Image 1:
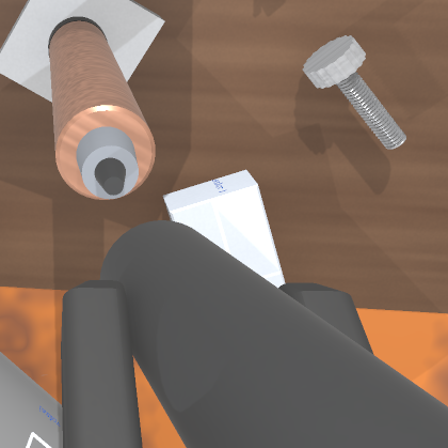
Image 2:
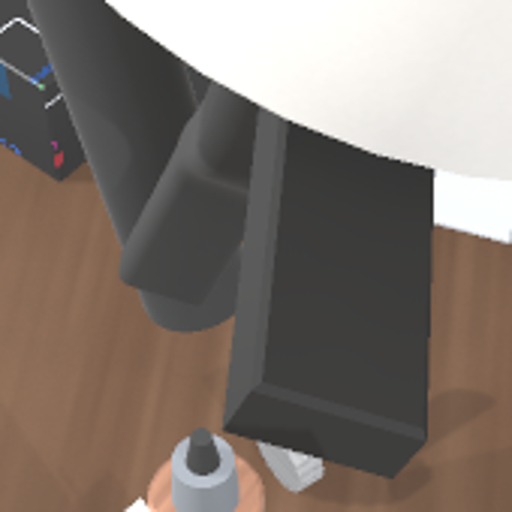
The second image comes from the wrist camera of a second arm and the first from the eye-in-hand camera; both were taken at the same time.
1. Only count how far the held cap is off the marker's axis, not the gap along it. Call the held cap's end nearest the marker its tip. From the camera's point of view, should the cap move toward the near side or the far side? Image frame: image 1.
Toward the near side.

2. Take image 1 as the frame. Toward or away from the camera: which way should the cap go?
Toward the camera

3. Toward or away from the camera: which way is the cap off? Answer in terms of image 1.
Away from the camera

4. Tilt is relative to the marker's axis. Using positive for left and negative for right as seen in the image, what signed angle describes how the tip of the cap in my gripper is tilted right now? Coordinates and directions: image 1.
8°

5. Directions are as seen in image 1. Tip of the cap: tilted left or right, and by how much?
Left by 8°

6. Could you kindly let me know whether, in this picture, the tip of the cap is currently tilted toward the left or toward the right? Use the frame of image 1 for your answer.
The tip is tilted toward the left.

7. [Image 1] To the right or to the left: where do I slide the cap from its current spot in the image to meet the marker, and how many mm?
To the left, 2.0 mm

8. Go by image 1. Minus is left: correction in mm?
-2.0 mm

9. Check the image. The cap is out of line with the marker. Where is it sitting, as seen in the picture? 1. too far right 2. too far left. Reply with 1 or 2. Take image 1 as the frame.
1

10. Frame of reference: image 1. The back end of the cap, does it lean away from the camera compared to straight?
No

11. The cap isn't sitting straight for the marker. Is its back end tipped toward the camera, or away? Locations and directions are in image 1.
Toward
